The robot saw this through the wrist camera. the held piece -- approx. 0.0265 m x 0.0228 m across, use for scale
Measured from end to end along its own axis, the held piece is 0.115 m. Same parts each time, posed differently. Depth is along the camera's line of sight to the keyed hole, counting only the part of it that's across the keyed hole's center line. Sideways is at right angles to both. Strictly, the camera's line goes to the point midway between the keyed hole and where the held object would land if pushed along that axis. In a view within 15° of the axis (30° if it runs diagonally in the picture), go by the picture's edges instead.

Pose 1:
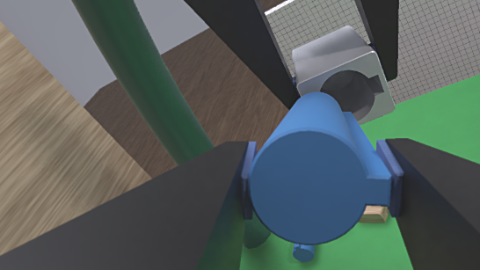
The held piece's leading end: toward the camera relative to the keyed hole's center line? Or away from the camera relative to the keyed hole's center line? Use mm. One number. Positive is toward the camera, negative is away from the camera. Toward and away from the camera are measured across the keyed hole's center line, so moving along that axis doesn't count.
-0.1
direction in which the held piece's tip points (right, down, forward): [0.10, -0.19, 0.98]

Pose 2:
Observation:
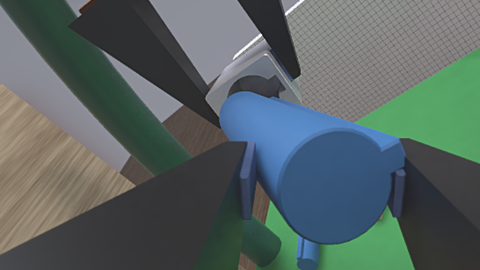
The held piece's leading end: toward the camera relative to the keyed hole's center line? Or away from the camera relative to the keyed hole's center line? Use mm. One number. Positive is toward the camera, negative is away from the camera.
-1.2
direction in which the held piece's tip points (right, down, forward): [-0.22, -0.19, 0.96]

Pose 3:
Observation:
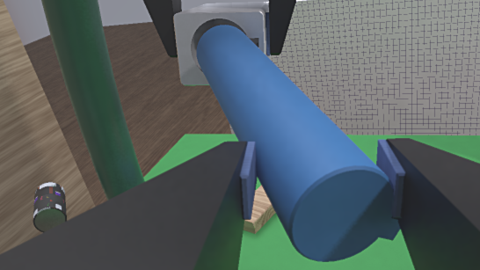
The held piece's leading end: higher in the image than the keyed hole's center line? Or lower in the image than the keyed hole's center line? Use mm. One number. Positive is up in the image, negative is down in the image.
+0.2
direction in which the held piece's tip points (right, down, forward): [-0.31, -0.47, 0.83]
